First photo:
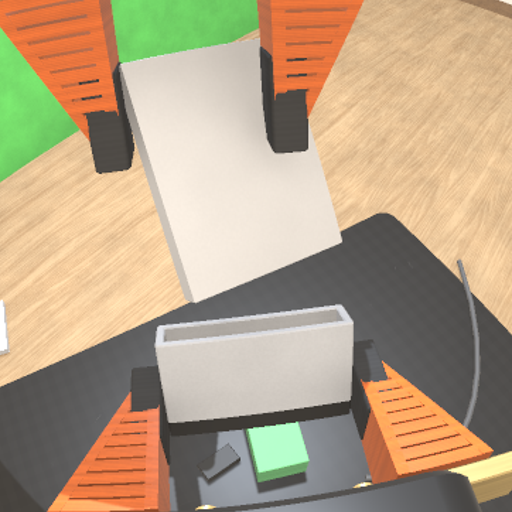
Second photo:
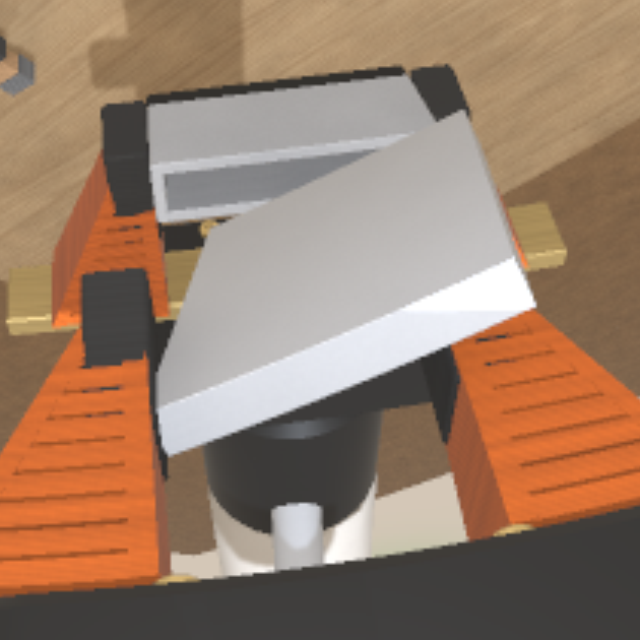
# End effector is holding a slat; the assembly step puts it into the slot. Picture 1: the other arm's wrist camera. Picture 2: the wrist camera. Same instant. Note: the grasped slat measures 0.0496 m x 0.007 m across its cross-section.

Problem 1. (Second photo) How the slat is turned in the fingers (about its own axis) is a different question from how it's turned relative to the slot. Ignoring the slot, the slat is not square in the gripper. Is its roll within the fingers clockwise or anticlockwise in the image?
Anticlockwise
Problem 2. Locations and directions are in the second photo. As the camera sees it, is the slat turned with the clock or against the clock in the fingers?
against
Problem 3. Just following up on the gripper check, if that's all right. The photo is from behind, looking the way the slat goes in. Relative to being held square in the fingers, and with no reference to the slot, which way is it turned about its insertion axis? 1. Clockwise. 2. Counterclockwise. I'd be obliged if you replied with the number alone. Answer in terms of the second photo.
2
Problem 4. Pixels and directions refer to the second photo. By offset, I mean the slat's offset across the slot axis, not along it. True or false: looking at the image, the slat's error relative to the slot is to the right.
True
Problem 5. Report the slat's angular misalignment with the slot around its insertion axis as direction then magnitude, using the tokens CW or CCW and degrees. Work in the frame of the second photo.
CCW 23
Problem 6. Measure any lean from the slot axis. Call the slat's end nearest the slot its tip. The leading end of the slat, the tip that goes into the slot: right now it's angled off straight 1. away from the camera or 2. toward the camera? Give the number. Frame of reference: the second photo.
1
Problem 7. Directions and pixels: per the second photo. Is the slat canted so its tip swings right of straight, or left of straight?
Right
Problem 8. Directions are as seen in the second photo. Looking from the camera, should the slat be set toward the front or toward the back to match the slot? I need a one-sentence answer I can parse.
It should be set toward the back.
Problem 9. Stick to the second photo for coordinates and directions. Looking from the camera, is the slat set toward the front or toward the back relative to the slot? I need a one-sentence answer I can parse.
It is set toward the front.
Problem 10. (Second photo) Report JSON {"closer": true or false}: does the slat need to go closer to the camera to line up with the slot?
{"closer": false}
